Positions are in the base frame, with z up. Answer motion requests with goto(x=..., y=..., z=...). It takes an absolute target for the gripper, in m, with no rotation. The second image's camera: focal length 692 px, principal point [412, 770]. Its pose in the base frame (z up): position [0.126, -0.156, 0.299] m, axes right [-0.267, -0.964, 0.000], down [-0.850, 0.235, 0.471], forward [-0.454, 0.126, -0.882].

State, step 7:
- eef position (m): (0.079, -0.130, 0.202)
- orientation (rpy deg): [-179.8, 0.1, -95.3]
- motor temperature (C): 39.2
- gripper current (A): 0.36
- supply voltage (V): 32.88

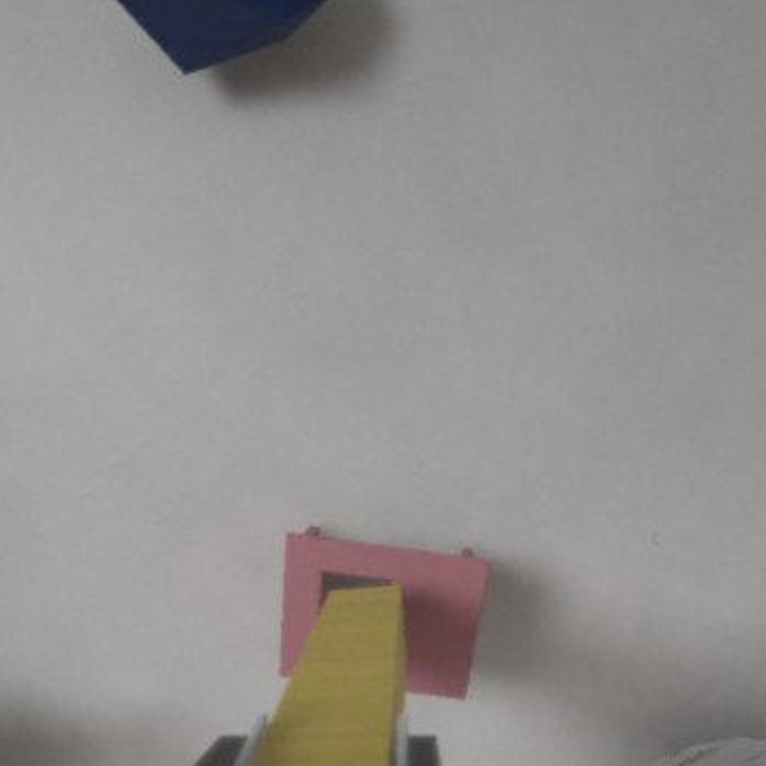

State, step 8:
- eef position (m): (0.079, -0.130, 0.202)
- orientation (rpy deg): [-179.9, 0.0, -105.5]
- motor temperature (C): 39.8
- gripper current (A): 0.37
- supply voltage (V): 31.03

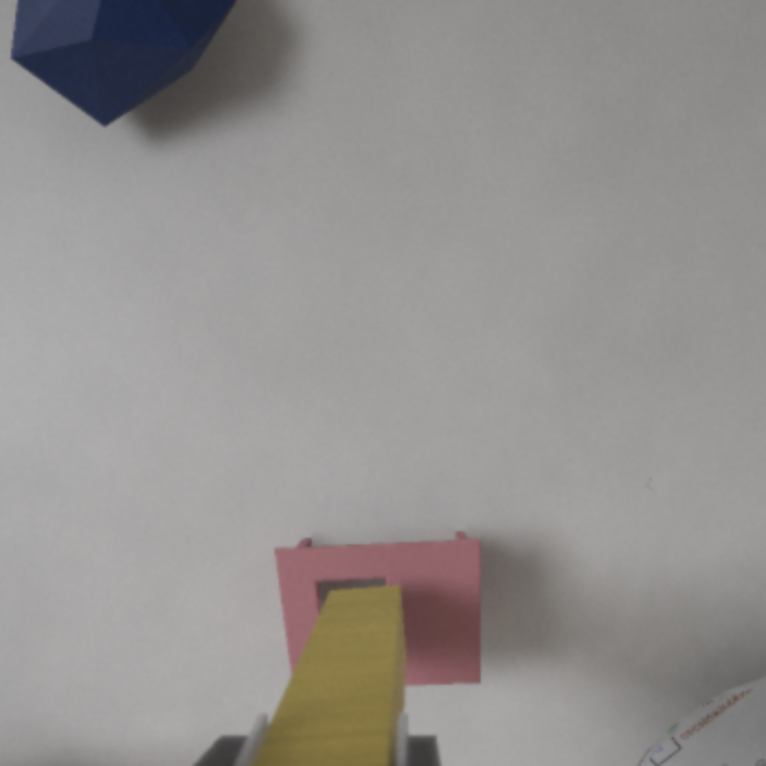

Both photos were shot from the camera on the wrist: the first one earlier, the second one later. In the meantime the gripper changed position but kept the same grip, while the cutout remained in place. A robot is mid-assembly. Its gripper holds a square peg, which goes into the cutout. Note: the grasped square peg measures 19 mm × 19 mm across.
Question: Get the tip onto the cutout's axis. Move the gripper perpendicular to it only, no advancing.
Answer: goto(x=0.080, y=-0.125, z=0.202)
